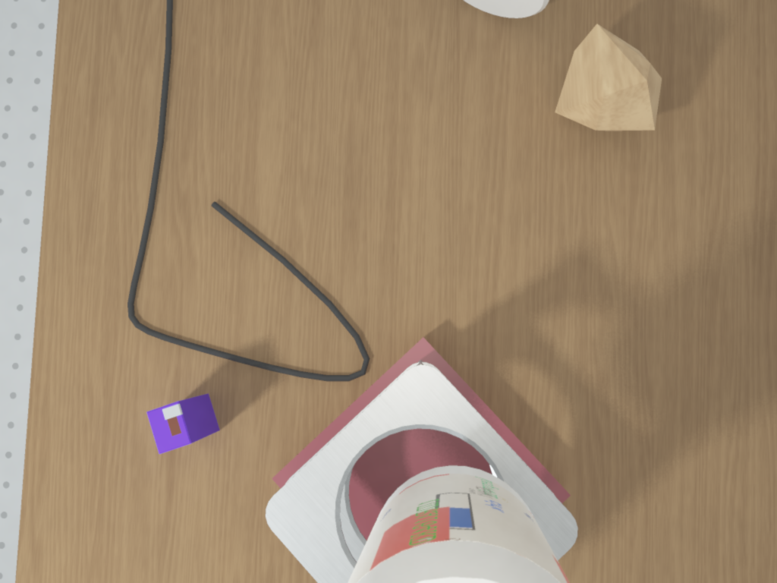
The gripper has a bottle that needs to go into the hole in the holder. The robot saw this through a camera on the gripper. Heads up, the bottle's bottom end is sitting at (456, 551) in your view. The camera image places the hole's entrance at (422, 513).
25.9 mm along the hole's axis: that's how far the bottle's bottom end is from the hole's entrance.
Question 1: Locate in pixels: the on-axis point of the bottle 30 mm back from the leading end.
(457, 575)
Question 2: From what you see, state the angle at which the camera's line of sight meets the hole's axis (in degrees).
14°
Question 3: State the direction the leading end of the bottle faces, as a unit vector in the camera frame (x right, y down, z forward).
[0.09, 0.10, 0.99]
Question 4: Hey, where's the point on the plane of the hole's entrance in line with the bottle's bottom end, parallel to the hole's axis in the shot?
(452, 532)
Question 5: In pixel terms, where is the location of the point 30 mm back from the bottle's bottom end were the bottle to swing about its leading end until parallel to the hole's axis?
(461, 578)
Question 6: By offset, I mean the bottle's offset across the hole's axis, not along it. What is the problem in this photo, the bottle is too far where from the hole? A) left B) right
B
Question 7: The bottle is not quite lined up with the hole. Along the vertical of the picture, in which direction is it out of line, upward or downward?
Downward
